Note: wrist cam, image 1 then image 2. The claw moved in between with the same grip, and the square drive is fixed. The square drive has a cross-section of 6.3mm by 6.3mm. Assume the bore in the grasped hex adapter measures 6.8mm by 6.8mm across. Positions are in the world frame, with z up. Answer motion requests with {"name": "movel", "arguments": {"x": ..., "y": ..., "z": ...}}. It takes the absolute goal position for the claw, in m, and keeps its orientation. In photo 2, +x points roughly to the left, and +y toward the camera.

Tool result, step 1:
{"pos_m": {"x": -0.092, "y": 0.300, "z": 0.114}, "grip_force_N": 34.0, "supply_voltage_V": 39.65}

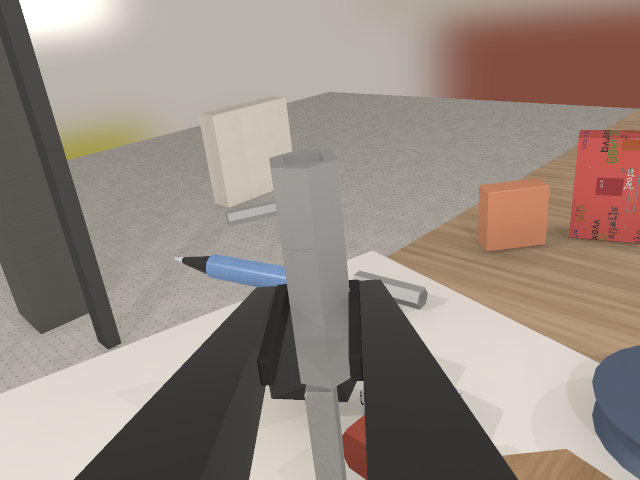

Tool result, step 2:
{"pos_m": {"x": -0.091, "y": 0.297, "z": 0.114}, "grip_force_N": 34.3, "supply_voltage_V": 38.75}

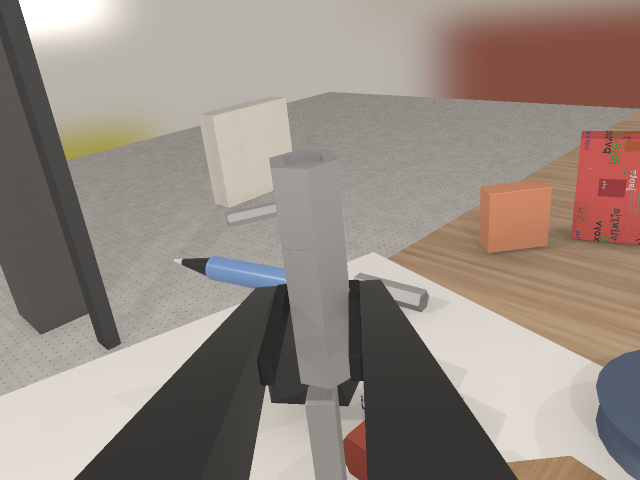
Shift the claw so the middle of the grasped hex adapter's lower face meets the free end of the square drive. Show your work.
Now at {"x": -0.091, "y": 0.297, "z": 0.114}
Move by {"x": 0.002, "y": 0.001, "z": -0.005}
x: -0.091 + 0.002 = -0.089
y: 0.297 + 0.001 = 0.298
z: 0.114 - 0.005 = 0.109
Answer: {"name": "movel", "arguments": {"x": -0.089, "y": 0.298, "z": 0.109}}

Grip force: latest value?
34.3 N

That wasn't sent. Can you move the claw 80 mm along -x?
{"name": "movel", "arguments": {"x": -0.171, "y": 0.297, "z": 0.114}}
